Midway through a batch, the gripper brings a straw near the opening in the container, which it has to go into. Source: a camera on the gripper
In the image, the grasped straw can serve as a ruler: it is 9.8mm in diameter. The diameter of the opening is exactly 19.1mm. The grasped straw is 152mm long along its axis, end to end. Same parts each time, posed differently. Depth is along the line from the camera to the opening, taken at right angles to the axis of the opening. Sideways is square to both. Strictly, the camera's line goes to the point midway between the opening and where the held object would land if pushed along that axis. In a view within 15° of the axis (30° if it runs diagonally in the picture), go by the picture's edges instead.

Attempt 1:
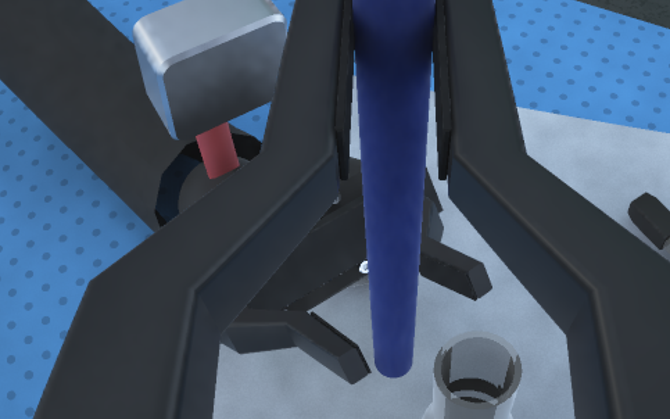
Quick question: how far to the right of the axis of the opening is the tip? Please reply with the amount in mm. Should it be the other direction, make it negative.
-22

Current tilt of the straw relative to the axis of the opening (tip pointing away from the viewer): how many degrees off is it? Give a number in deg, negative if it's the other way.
4

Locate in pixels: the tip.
[393, 360]

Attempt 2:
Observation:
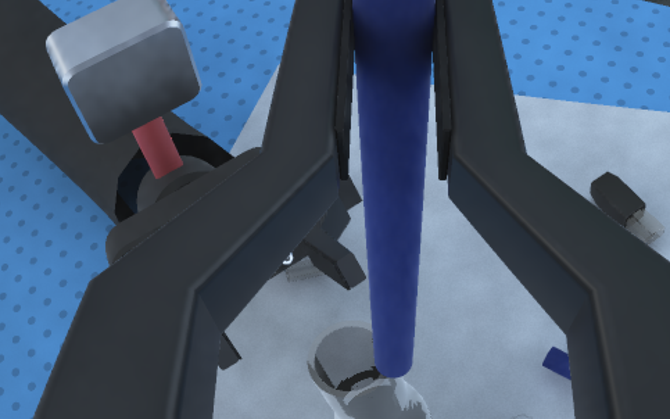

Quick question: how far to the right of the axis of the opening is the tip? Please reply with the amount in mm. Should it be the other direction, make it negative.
10

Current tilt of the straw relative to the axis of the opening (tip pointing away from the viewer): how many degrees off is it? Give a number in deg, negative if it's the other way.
6

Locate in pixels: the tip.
[393, 360]

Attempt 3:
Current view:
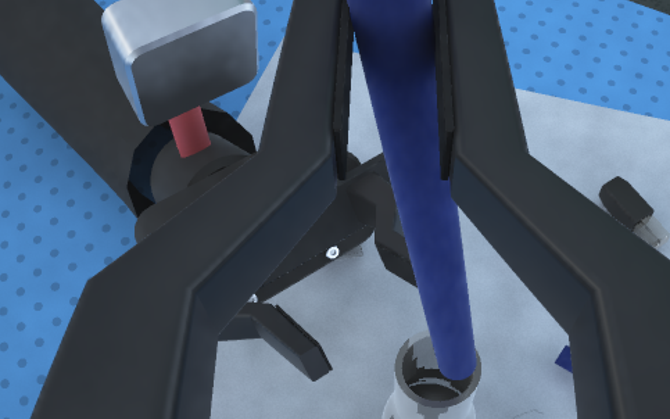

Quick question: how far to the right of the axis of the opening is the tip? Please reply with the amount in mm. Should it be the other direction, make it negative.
5

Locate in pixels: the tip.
[457, 362]

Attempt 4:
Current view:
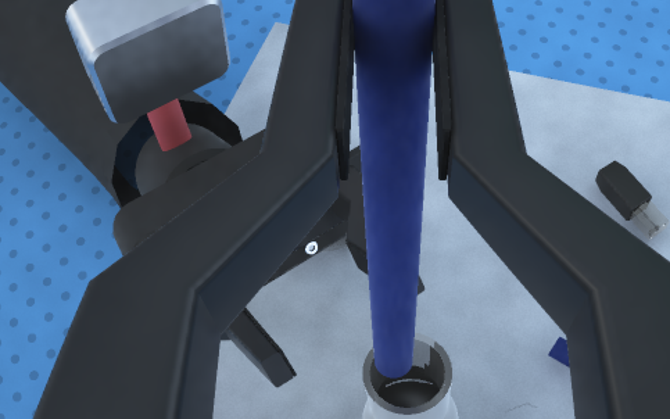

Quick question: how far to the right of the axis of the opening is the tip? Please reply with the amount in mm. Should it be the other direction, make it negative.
-3

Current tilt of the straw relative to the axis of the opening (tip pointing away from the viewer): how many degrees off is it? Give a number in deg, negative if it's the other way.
-2

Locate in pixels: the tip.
[393, 360]
